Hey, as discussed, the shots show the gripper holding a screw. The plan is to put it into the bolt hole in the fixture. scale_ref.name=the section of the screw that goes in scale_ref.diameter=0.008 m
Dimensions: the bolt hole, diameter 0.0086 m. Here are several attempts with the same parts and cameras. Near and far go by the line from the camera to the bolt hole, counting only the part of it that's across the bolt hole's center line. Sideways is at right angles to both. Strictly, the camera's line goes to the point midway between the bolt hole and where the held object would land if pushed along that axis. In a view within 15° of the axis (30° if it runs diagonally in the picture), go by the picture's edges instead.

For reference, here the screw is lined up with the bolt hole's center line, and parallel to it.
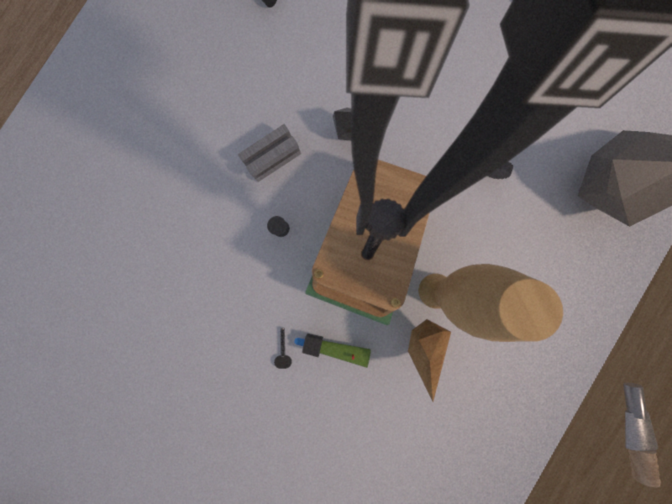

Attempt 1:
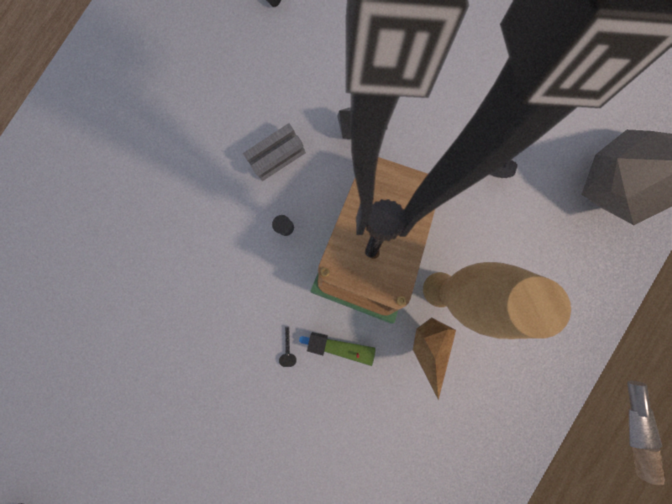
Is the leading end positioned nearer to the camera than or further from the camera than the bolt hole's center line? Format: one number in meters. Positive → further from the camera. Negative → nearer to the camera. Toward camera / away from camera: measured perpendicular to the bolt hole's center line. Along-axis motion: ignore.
-0.0009
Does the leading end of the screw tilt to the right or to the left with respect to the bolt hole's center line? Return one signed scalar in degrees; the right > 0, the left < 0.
1
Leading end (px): x=370, y=252
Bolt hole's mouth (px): x=373, y=252
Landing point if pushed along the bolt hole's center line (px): x=370, y=252
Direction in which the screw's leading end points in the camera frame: [-0.01, 0.31, 0.95]

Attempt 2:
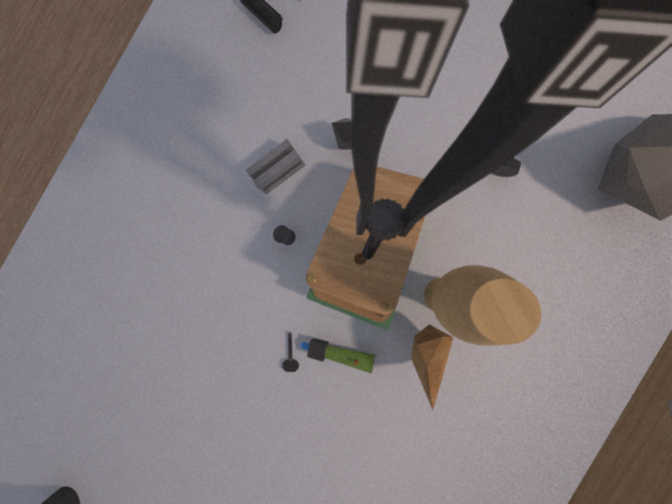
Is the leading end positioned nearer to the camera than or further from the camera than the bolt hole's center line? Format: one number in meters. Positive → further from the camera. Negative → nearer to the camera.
0.0023
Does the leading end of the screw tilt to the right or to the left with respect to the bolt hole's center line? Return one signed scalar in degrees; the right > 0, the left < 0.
-8
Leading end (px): x=367, y=253
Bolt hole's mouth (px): x=360, y=258
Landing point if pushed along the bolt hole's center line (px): x=367, y=255
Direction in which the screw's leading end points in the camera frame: [-0.05, 0.34, 0.94]

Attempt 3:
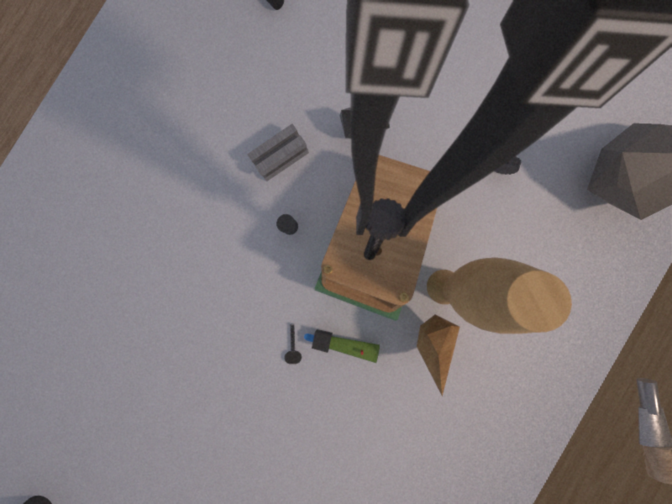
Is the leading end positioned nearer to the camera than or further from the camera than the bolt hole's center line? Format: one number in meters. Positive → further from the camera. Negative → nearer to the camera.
-0.0057
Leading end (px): x=369, y=254
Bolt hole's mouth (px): x=375, y=249
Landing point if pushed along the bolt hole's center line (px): x=369, y=255
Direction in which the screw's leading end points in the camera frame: [-0.03, 0.35, 0.94]

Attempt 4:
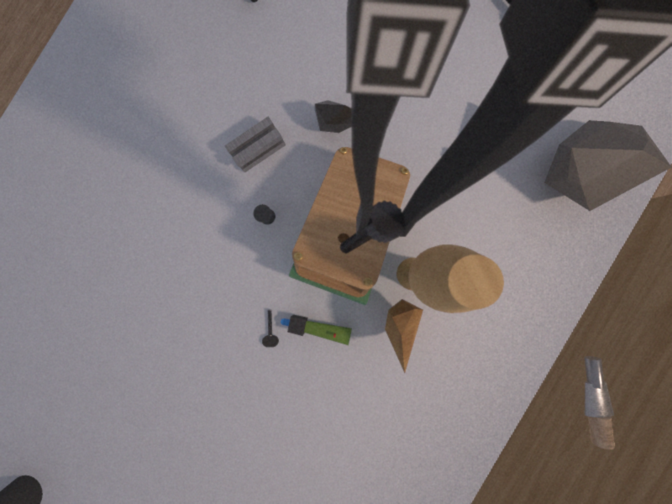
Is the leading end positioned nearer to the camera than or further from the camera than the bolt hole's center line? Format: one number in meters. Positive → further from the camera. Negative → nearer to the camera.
-0.0115
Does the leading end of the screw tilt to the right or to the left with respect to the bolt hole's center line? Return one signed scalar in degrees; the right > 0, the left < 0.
-18
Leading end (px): x=345, y=247
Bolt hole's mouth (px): x=343, y=238
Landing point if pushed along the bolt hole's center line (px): x=343, y=253
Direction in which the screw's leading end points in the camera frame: [-0.34, 0.24, 0.91]

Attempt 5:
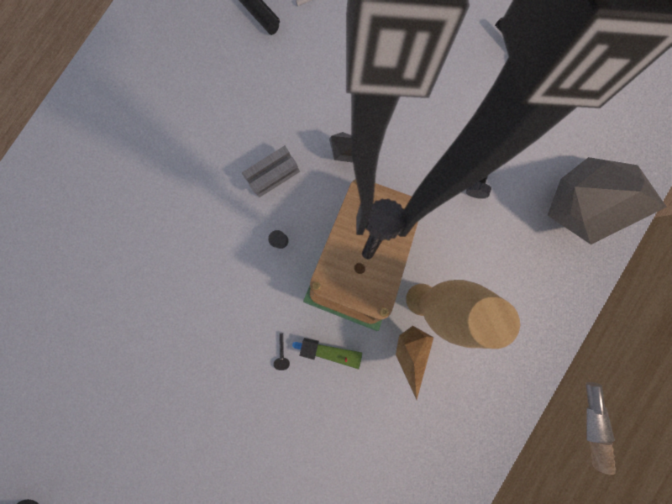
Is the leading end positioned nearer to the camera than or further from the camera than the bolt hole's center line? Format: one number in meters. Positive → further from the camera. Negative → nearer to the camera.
0.0025
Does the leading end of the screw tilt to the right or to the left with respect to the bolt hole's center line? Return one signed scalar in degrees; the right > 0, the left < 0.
1
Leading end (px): x=367, y=253
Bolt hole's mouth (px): x=359, y=268
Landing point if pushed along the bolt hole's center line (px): x=361, y=265
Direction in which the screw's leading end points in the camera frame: [-0.05, 0.34, 0.94]

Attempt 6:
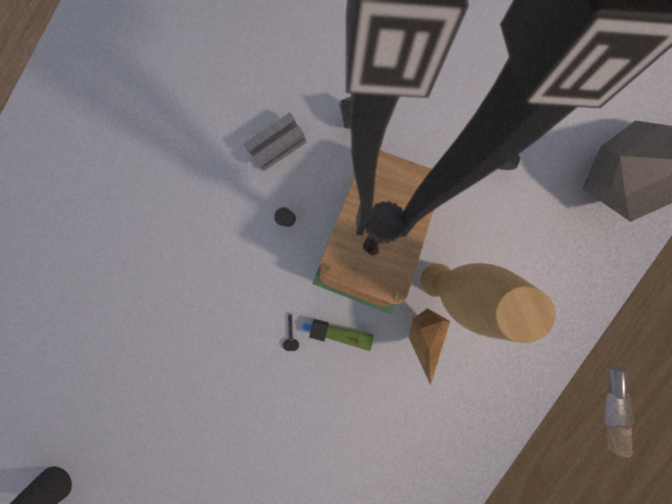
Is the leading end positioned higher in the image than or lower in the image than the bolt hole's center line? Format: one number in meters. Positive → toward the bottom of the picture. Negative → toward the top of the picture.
-0.0001
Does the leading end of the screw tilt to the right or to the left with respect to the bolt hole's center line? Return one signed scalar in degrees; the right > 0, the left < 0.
1
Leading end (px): x=368, y=247
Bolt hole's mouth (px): x=373, y=249
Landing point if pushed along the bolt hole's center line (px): x=367, y=249
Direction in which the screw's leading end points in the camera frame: [-0.03, 0.22, 0.98]
